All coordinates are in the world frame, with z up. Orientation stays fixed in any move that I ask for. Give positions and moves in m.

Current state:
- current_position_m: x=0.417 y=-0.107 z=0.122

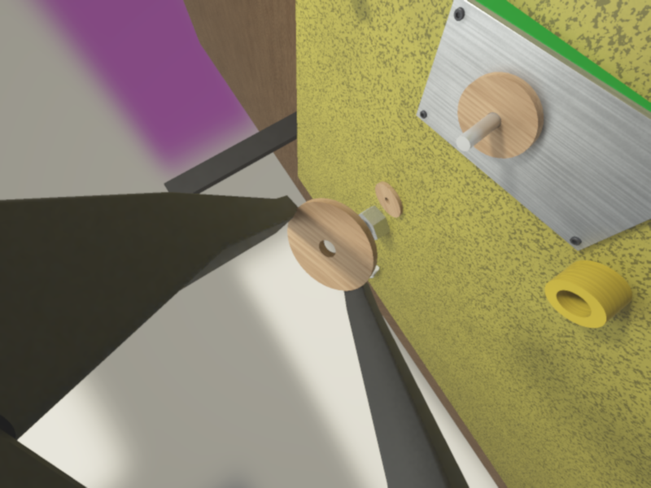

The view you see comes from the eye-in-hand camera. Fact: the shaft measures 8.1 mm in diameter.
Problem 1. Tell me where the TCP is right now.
x=0.417 y=-0.107 z=0.122
